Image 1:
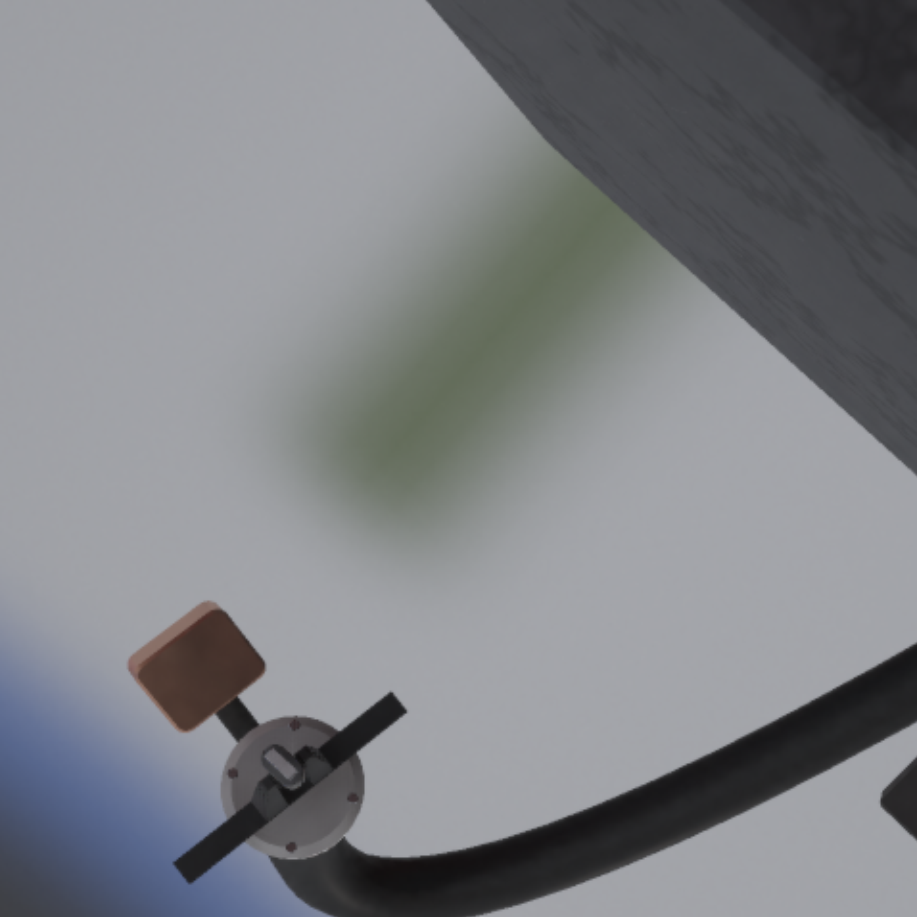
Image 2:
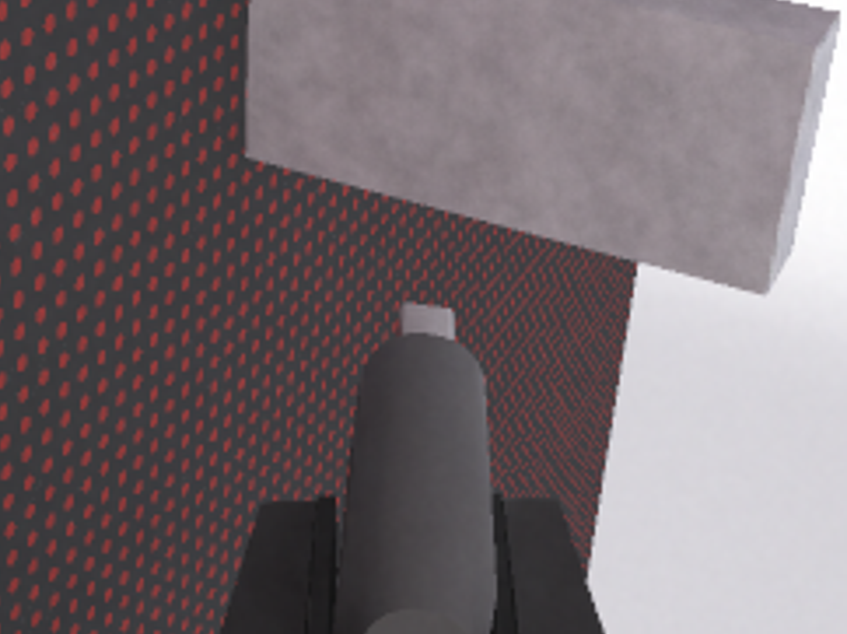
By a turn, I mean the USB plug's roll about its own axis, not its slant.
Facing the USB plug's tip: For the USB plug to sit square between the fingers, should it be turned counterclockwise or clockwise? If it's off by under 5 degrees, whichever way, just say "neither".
clockwise
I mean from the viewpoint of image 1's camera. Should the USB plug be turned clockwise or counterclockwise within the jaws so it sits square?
clockwise
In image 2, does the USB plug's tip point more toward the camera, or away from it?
away
